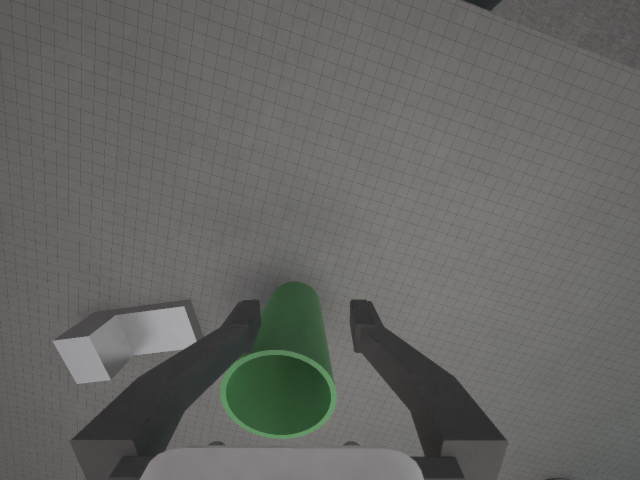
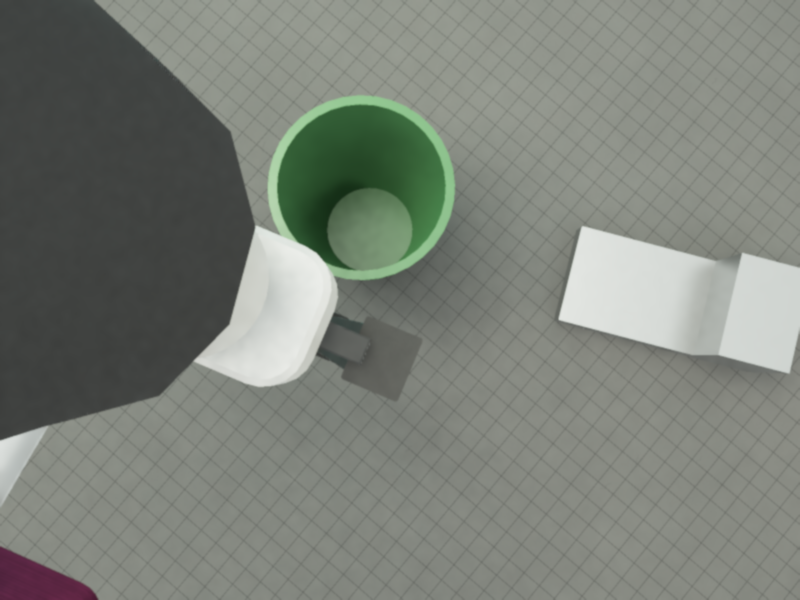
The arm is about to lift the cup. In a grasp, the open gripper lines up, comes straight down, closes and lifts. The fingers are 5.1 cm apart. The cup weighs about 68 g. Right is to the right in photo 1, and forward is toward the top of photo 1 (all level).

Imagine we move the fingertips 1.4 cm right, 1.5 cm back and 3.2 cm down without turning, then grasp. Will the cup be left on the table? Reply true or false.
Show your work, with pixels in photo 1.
Open fingertips: [292, 304] and [364, 304]
Their height above the table: 6.8 cm
Way in: a finger hits the cup at [271, 352].
Answer: true
